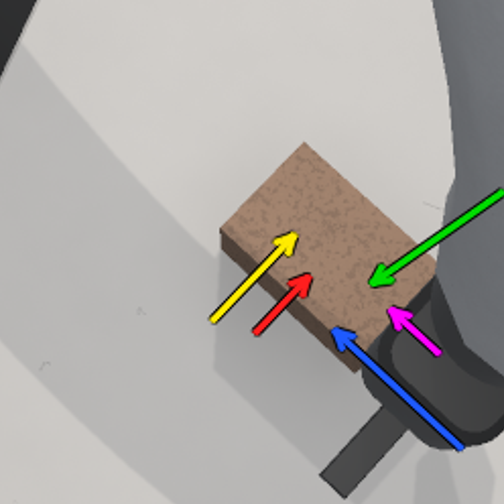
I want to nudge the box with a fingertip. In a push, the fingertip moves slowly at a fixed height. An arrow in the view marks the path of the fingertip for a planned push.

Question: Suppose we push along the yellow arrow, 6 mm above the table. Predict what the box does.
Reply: It slides, and turns clockwise by about 35° (seen from above).
